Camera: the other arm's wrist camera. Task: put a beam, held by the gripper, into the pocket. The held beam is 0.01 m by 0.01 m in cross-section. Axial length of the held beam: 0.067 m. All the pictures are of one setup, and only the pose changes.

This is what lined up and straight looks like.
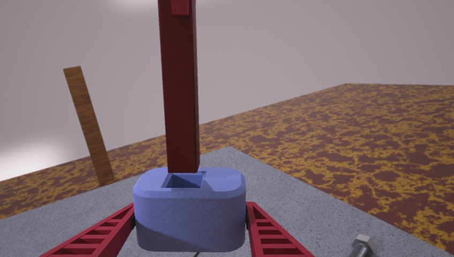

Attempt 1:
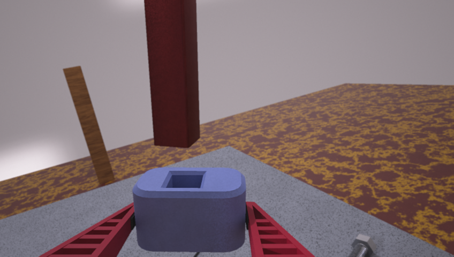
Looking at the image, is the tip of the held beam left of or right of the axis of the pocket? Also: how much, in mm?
Left, 2 mm
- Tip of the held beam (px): [177, 141]
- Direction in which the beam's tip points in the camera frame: [0.00, 0.96, 0.26]
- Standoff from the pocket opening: 20 mm

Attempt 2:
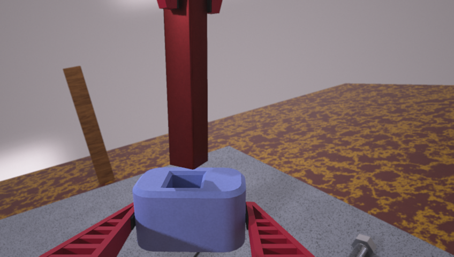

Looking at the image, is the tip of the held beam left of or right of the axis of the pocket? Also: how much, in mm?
Right, 2 mm
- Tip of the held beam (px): [189, 162]
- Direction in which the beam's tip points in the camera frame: [-0.01, 0.97, 0.26]
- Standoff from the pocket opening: 6 mm
